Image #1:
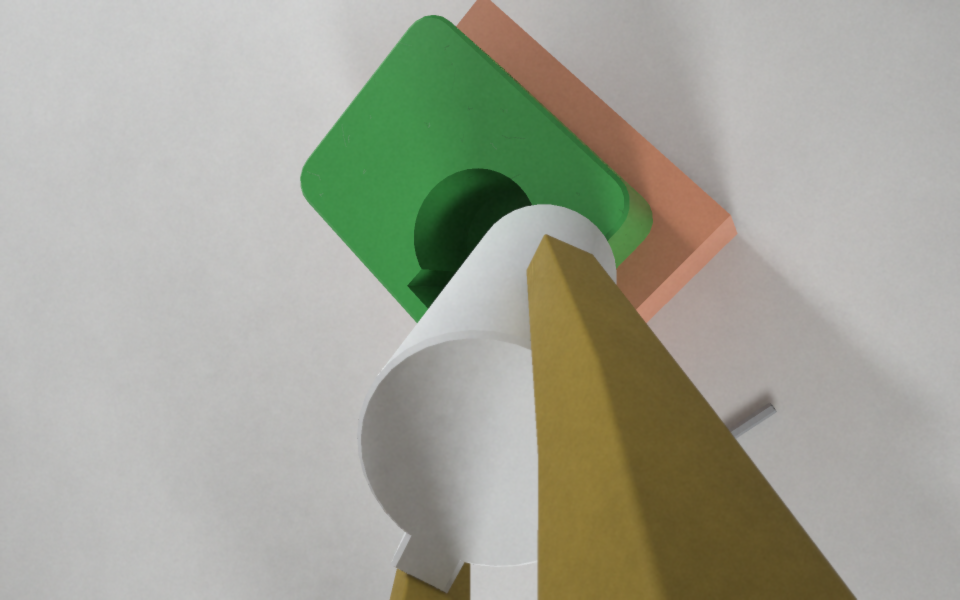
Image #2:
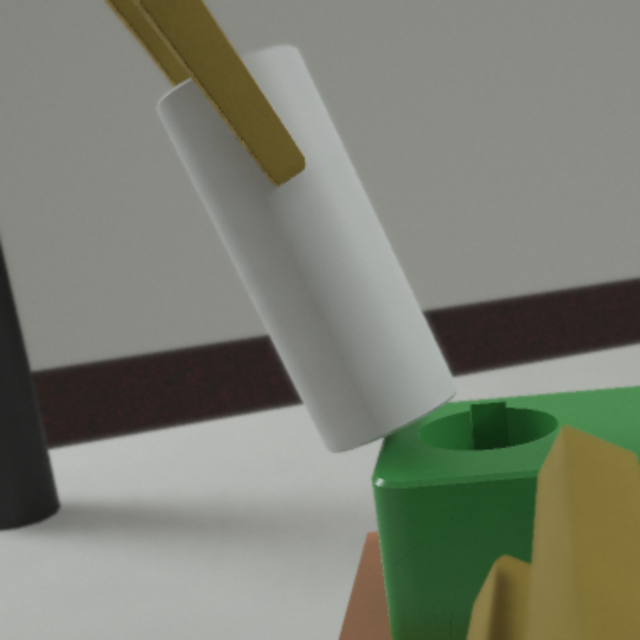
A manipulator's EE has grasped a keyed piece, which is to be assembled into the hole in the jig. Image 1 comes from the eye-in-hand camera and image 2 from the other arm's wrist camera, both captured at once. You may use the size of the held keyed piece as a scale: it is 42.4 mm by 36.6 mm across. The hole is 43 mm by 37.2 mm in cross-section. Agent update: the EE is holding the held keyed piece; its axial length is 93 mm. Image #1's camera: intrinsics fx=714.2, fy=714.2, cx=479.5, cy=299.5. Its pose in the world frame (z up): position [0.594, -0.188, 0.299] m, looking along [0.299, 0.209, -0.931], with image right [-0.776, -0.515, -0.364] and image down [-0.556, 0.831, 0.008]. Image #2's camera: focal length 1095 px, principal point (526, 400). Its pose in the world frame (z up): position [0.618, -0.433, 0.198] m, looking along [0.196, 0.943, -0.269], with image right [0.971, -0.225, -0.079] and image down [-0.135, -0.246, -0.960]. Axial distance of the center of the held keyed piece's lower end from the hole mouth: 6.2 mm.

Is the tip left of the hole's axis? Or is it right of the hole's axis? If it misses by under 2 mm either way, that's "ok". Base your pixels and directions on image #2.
left
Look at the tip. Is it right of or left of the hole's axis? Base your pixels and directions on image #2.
left
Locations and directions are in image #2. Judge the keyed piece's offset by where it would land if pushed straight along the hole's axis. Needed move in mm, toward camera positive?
-6 mm
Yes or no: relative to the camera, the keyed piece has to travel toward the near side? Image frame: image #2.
No
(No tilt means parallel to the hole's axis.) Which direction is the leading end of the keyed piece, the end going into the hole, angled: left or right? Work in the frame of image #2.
right
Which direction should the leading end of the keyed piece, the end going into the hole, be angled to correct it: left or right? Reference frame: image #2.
left
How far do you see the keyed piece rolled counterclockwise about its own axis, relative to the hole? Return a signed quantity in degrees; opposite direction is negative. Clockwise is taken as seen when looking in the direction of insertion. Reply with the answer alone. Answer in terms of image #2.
15
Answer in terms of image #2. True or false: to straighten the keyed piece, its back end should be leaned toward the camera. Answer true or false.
true
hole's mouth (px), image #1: (473, 235)
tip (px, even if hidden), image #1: (544, 274)
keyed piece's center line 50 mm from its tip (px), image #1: (521, 344)
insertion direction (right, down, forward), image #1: [0.36, -0.01, 0.93]
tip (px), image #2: (394, 421)
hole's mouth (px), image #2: (488, 428)
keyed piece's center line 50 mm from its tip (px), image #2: (306, 241)
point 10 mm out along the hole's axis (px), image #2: (484, 391)
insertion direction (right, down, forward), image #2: [0.08, 0.96, 0.27]
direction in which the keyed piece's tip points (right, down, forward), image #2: [0.41, 0.89, 0.18]
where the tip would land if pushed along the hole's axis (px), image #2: (396, 444)
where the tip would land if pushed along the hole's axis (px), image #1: (550, 274)
